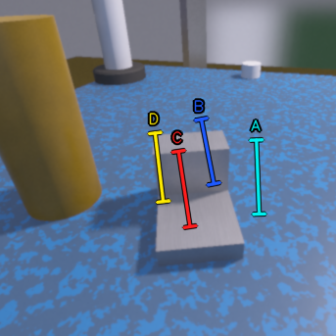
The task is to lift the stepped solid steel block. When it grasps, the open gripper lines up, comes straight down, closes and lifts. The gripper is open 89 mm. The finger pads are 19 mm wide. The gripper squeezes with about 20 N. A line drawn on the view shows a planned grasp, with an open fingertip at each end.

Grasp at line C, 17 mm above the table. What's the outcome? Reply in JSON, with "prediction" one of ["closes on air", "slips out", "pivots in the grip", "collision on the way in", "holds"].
{"prediction": "holds"}
